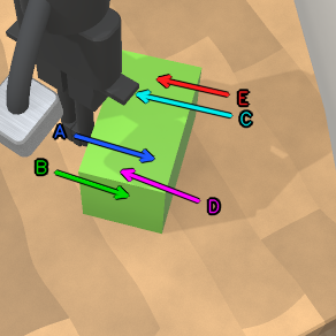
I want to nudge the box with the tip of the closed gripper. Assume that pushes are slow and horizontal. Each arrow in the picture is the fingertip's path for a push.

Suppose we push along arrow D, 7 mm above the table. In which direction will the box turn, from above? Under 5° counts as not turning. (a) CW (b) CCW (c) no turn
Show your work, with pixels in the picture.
The push goes from (197, 200) to (122, 171).
In the picture, it goes mostly left.
The center of mass is at (141, 141). Projected to the push's height, it's at (141, 158).
The push's line passes below the center of mass.
Pushing left, below the center of mass, turns it clockwise.
Answer: a
